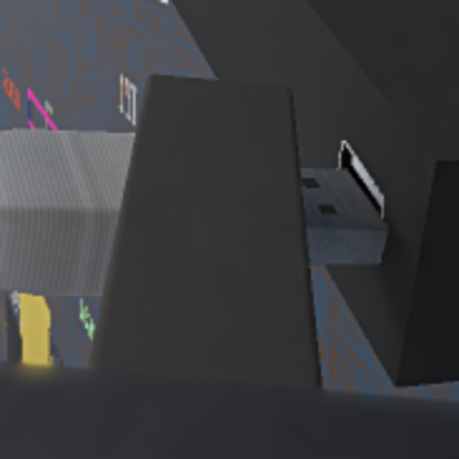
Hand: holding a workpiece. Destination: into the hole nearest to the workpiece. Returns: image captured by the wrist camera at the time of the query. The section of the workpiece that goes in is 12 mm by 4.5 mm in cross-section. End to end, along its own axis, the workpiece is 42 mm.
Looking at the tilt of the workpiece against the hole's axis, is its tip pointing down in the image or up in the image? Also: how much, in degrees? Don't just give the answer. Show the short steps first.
Tip at (364, 215)
30 mm back along its center line: (84, 209)
If it were straight, that would be at (80, 235)
The difference has a component of 25.4 px up in the image
At about 10.28 px/mm, that's 25.4 / 10.28 = 2.5 mm
Its rear end leans asin(2.5 / 30) = 5° that way, so its tip points down in the image
Answer: 5° down
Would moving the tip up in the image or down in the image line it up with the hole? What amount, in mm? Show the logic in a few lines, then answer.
Tip at (364, 215), hole at (360, 188)
Gap along the axis ≈ 1.6 mm
Pushed straight in, it lands at (377, 215)
Its miss has a component of 28.0 px down in the image
Scale that way ≈ 9.44 px/mm
Offset = 28.0 / 9.44 = 3.0 mm
Answer: 3.0 mm up
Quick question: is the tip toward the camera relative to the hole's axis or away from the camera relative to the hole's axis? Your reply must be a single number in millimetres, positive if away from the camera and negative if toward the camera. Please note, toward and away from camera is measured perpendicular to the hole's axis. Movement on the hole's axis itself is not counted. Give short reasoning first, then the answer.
Tip at (364, 215), hole at (360, 188)
Gap along the axis ≈ 1.6 mm
Pushed straight in, it lands at (377, 215)
Its miss has a component of 15.5 px toward the camera
Scale that way ≈ 3.51 px/mm
Offset = 15.5 / 3.51 = 4.4 mm
Answer: -4.4
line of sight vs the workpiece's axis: 64°
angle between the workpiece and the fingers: 73°
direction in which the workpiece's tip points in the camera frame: [0.95, 0.06, 0.32]
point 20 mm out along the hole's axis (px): (181, 199)
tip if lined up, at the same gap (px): (346, 188)
